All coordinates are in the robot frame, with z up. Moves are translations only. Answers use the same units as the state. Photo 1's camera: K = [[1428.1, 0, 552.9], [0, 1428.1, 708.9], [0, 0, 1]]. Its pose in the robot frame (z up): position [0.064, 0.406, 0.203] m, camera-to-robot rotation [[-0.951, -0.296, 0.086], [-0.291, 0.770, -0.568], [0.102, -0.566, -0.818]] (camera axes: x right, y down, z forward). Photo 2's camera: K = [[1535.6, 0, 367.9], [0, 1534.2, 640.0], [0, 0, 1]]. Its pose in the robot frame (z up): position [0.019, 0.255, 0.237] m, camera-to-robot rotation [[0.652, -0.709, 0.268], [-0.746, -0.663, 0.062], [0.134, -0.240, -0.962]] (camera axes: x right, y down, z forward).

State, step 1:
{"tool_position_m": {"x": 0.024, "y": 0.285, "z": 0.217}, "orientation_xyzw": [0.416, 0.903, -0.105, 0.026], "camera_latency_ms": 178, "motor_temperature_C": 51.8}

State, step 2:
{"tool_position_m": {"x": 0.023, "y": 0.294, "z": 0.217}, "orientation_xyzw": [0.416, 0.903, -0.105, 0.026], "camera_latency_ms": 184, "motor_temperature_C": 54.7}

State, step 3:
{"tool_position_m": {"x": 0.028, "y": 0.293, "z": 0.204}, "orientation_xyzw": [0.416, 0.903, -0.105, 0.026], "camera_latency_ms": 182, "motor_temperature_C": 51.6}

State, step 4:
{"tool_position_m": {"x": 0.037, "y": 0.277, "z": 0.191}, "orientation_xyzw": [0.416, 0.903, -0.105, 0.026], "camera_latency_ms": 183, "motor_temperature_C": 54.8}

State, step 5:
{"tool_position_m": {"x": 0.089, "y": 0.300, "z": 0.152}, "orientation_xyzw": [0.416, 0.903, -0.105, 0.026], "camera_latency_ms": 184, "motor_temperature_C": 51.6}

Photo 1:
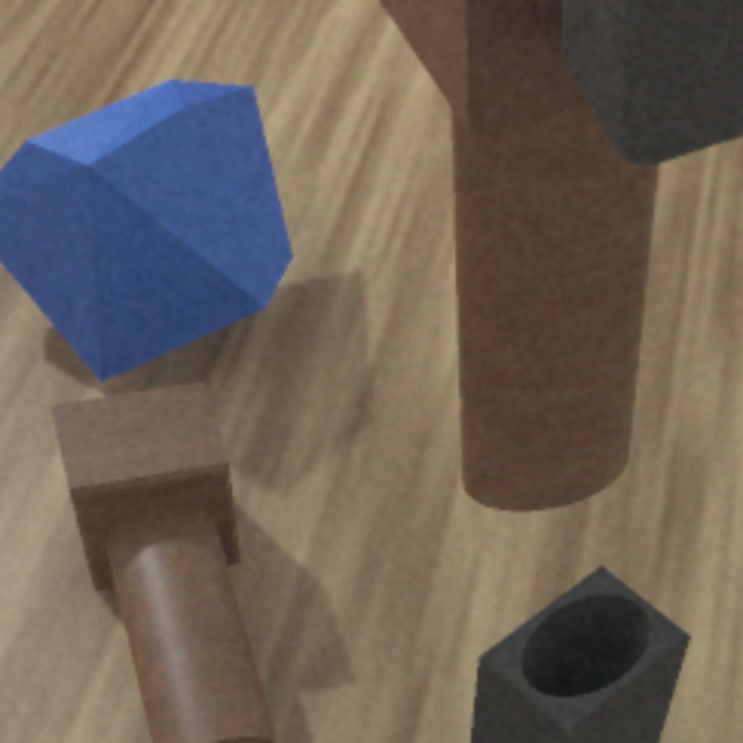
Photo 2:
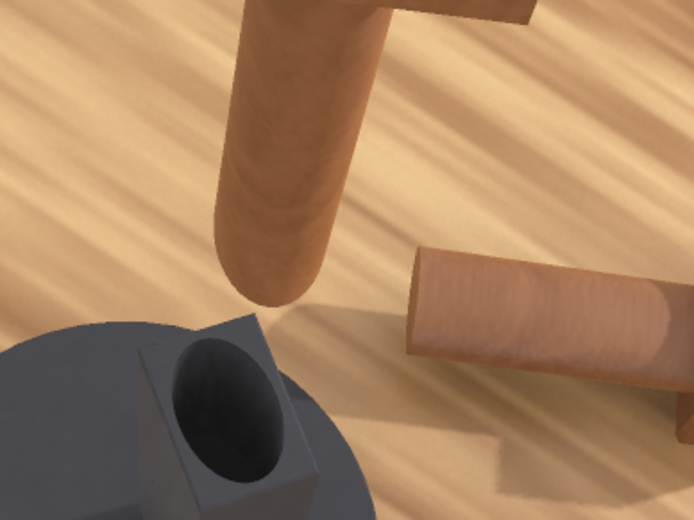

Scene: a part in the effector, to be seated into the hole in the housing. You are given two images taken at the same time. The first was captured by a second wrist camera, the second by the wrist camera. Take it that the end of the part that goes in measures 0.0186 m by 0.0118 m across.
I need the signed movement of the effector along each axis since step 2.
{"x": 0.066, "y": 0.006, "z": -0.065}

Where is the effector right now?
{"x": 0.089, "y": 0.300, "z": 0.152}

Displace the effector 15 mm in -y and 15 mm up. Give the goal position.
{"x": 0.089, "y": 0.285, "z": 0.167}

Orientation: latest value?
[0.416, 0.903, -0.105, 0.026]
